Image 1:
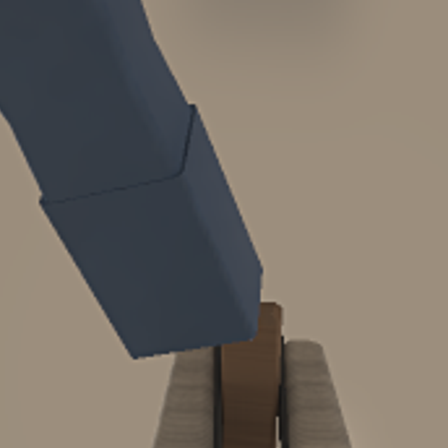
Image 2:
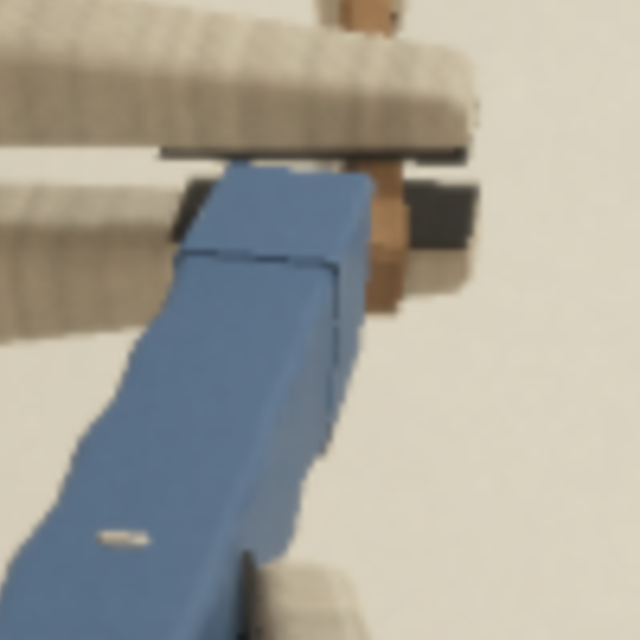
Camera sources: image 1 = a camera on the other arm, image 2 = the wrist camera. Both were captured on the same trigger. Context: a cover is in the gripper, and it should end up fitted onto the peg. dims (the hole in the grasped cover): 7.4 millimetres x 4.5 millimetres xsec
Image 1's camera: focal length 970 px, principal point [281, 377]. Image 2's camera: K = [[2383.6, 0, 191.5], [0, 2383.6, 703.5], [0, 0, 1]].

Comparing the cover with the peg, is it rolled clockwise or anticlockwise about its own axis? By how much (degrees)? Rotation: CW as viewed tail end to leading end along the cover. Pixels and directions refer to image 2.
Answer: 3 deg anticlockwise
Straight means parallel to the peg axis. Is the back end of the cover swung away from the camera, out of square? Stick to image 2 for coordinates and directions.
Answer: No
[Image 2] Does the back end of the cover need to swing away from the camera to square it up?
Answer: Yes
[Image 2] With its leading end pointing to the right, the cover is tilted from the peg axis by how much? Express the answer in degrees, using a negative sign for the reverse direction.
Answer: 7
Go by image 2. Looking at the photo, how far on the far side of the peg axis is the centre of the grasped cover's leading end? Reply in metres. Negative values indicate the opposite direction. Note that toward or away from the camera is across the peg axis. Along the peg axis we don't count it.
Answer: -0.0058
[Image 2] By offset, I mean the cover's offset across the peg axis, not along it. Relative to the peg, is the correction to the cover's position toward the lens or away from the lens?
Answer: Away from the lens
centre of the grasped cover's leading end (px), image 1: [198, 313]
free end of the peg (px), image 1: [251, 306]
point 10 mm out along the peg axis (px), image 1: [253, 233]
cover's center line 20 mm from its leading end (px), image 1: [126, 168]
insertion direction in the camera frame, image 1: [-0.03, 0.76, 0.65]
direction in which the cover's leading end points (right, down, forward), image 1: [0.28, 0.64, 0.71]
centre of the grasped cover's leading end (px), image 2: [293, 259]
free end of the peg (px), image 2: [378, 288]
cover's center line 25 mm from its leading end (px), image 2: [245, 371]
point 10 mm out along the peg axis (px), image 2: [383, 366]
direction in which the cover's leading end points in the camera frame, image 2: [0.17, -0.47, 0.87]
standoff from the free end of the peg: 0.0037 m
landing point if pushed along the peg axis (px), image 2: [293, 231]
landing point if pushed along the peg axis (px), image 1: [199, 339]
